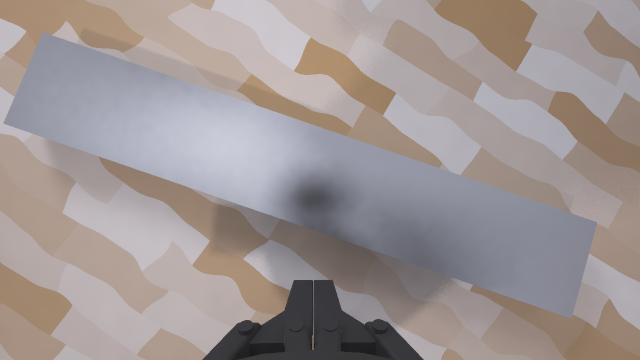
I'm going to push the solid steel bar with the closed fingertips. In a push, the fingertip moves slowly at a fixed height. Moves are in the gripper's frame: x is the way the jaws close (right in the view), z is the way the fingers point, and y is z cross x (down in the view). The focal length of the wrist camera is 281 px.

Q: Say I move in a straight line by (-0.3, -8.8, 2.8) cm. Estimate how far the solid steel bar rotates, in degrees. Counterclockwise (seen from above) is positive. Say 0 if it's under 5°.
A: 24

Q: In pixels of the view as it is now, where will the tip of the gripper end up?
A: (307, 75)
